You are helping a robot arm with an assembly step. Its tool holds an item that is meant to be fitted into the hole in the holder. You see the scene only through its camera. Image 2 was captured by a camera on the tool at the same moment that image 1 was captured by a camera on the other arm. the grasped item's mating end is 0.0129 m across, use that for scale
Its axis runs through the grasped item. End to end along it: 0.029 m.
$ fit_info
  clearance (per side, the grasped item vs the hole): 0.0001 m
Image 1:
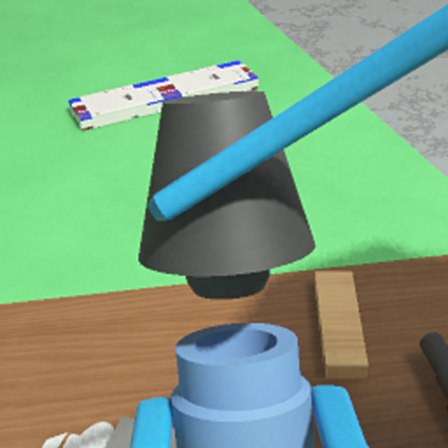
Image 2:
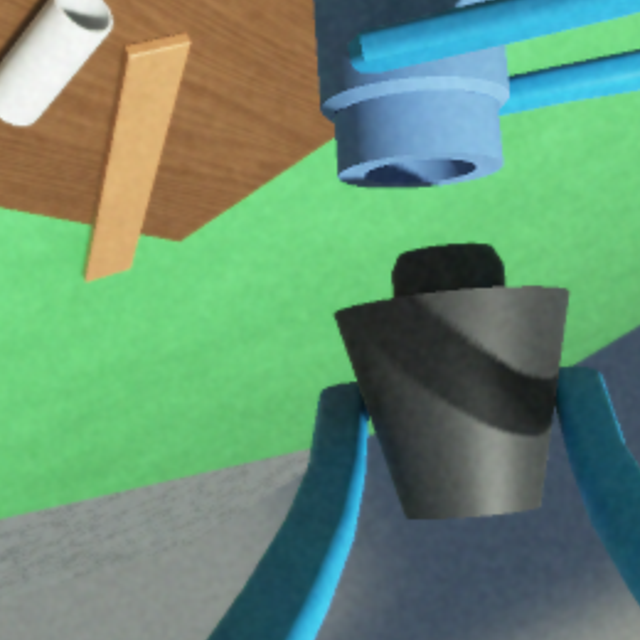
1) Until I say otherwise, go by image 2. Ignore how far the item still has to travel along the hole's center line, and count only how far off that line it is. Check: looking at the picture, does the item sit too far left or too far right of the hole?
Too far right
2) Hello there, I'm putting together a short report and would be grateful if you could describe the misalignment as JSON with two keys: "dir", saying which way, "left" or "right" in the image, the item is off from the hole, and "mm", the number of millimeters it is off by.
{"dir": "right", "mm": 2.1}
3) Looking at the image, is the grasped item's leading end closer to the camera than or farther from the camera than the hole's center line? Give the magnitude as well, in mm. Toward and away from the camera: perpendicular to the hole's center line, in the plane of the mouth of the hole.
0.2 mm closer
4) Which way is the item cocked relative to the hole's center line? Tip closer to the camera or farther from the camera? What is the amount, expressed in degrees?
1 deg farther
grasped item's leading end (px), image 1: [228, 288]
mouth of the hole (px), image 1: [235, 342]
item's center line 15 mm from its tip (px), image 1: [221, 191]
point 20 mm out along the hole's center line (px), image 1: [224, 218]
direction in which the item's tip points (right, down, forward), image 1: [0.10, 0.97, 0.23]
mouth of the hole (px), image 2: [420, 171]
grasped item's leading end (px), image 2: [445, 251]
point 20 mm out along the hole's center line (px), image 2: [434, 344]
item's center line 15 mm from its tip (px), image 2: [459, 384]
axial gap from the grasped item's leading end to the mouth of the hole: 9.6 mm
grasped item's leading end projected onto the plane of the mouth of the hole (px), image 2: [438, 170]
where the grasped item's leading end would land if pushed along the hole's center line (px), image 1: [234, 347]
